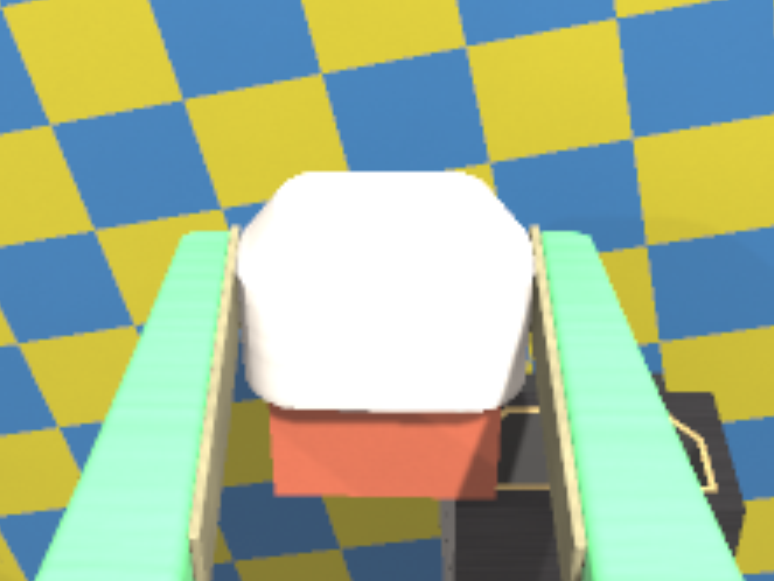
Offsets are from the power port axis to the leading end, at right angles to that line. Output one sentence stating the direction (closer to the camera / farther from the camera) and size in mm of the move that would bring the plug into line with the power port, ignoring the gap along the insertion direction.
Move it 5 mm farther from the camera.
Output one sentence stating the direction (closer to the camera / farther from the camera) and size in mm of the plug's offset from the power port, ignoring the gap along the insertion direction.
The plug is 5 mm closer to the camera.
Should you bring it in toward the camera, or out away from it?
Out away from it
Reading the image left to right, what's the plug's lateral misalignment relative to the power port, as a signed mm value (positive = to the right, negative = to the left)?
-22 mm
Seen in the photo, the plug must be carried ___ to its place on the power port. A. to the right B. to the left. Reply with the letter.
A
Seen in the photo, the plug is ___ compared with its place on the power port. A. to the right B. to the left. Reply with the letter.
B
